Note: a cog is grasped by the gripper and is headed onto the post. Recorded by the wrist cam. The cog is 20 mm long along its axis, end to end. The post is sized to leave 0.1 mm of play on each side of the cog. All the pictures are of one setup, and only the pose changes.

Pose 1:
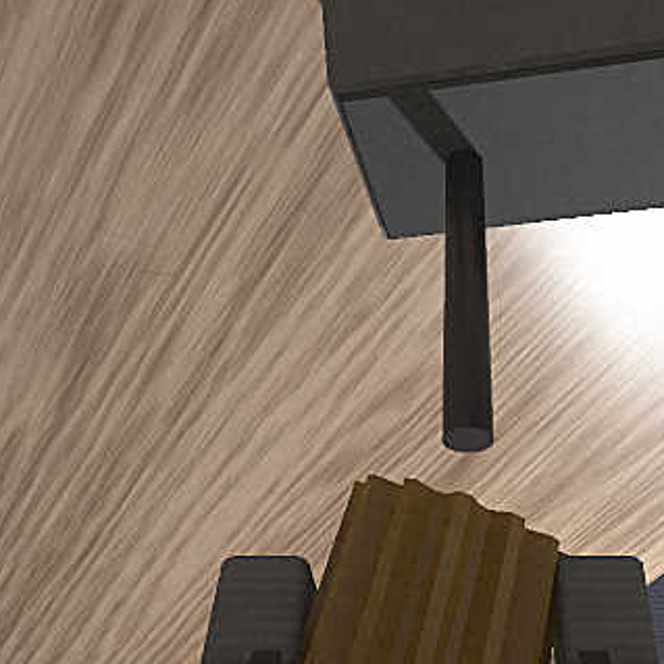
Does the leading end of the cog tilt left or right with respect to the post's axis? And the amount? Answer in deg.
right, 16 degrees
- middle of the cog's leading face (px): (458, 521)
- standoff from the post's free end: 9.9 mm

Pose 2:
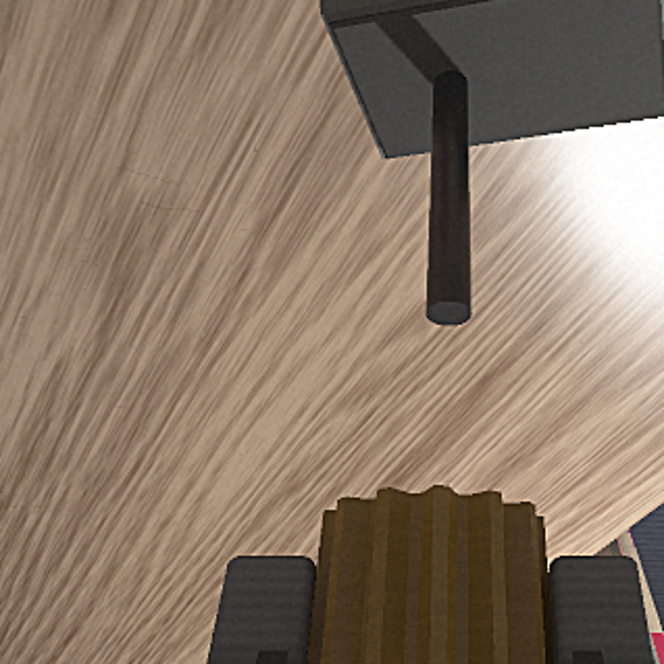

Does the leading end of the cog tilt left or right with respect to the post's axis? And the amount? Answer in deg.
0 degrees
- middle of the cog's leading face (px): (433, 519)
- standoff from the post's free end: 28.1 mm

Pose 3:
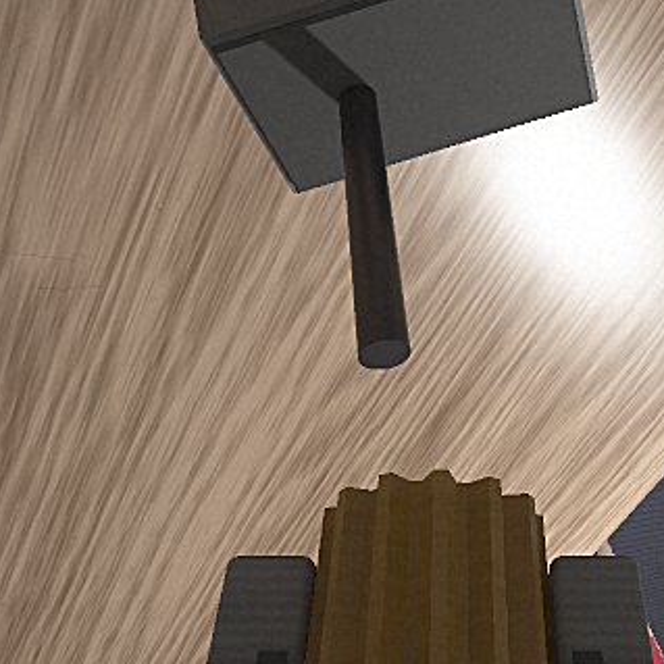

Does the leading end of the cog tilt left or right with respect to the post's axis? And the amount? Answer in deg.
right, 10 degrees
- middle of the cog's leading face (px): (433, 520)
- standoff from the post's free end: 16.6 mm

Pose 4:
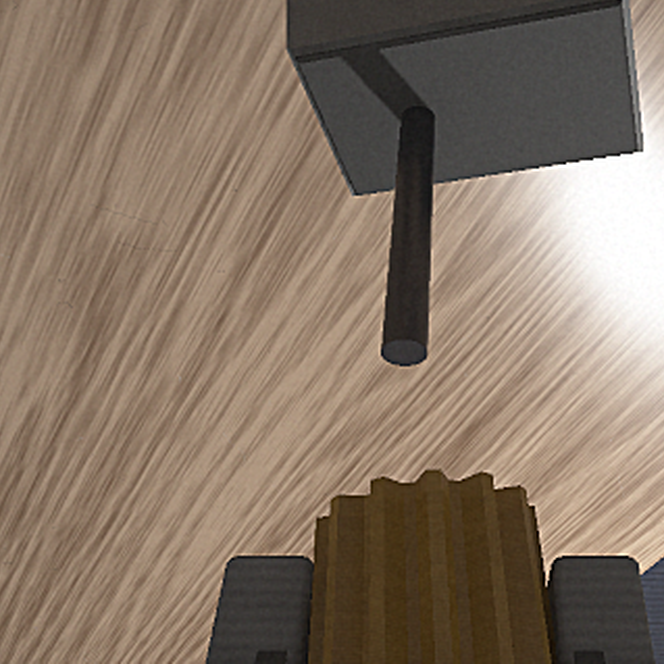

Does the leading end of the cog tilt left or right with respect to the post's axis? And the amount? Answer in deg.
left, 5 degrees
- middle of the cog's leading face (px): (426, 520)
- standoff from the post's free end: 22.8 mm

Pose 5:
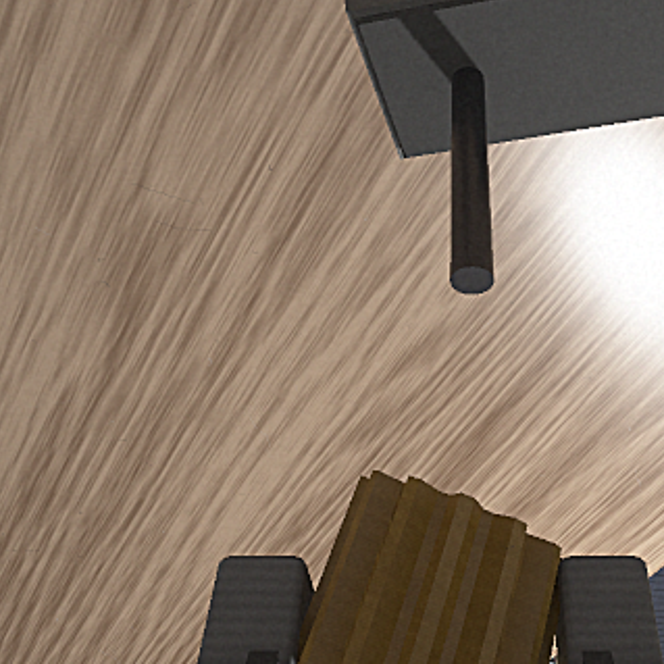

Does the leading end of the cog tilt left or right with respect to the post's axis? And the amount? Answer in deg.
right, 19 degrees
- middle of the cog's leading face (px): (461, 522)
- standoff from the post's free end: 34.7 mm

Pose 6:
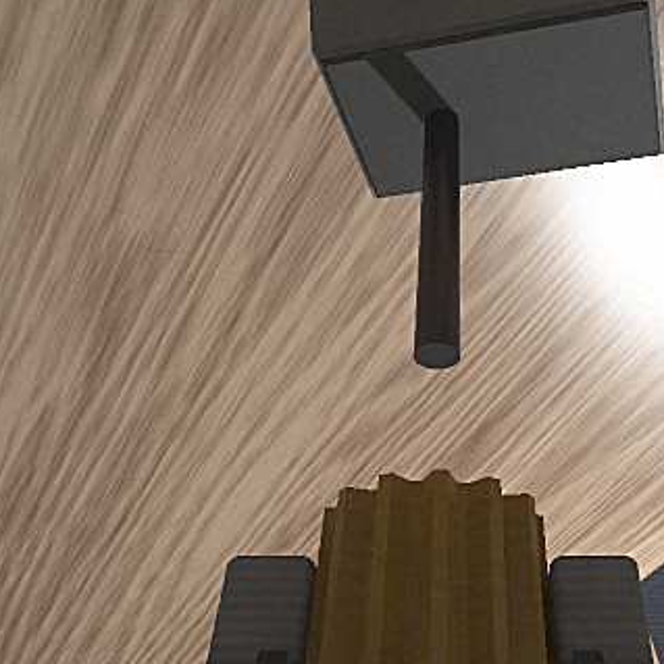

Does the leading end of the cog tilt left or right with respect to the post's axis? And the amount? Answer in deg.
0 degrees
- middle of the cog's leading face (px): (433, 520)
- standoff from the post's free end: 22.5 mm

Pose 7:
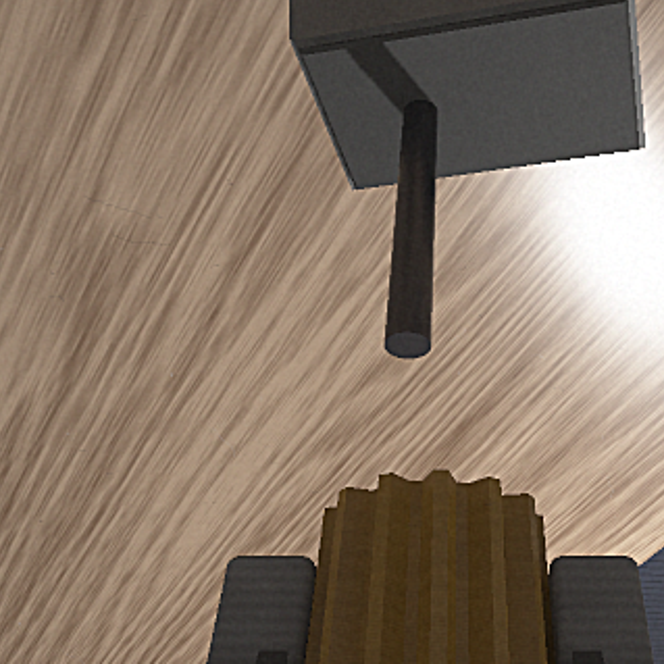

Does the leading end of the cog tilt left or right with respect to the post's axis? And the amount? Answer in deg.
0 degrees
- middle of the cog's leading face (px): (433, 520)
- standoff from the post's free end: 23.2 mm

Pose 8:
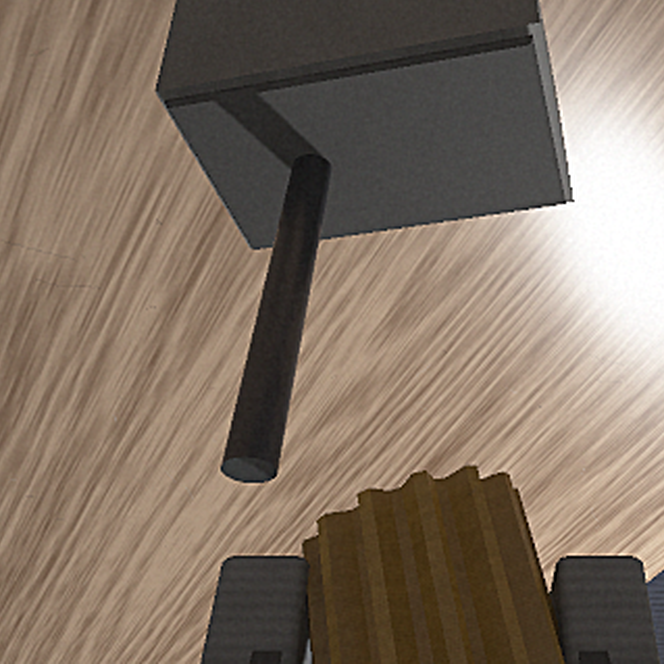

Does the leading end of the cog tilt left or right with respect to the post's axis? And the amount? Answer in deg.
left, 14 degrees
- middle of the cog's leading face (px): (413, 521)
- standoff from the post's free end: 3.6 mm
